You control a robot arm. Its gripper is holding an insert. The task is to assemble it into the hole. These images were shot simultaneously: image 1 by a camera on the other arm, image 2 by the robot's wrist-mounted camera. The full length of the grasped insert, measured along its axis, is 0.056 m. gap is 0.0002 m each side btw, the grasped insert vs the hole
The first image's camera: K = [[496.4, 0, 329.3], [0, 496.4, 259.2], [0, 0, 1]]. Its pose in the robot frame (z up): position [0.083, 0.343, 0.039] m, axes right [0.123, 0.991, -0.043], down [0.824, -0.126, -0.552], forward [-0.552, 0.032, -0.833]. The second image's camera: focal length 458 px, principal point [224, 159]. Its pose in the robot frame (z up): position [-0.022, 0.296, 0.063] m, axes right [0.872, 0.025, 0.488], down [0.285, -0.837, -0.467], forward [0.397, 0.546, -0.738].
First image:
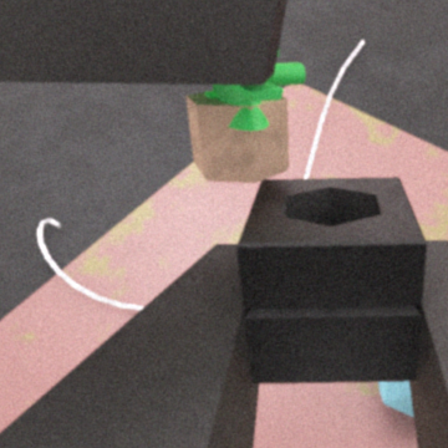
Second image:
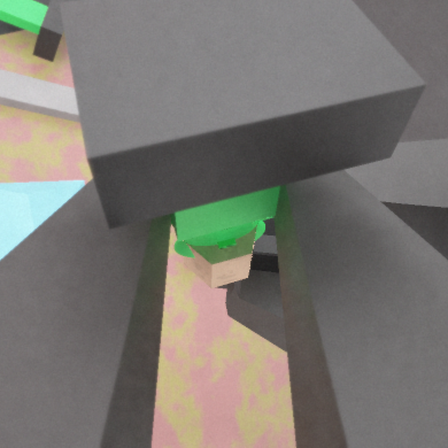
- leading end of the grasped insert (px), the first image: [241, 168]
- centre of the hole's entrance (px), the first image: [330, 204]
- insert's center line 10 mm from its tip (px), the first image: [237, 106]
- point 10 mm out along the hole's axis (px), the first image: [329, 137]
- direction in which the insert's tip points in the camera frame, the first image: [-0.01, 0.88, 0.47]
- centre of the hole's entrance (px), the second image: [271, 209]
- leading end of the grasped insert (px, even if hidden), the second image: [219, 255]
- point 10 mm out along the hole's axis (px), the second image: [275, 185]
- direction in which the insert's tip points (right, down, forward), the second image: [-0.03, 0.63, 0.77]
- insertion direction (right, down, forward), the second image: [-0.01, 0.61, 0.79]
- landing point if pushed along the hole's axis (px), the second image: [219, 260]
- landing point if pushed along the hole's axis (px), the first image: [243, 183]

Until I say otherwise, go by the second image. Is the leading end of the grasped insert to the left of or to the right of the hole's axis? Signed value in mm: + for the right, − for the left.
-10.7

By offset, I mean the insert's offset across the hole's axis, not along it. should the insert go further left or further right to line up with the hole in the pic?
further right

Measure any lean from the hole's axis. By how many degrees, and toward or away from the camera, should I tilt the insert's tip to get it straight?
2 degrees, away from the camera.

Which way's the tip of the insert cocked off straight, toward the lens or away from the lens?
Toward

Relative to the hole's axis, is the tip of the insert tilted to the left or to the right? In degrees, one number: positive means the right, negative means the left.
-1

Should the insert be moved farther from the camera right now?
Yes

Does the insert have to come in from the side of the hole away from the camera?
No

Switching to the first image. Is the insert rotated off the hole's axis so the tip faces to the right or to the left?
left
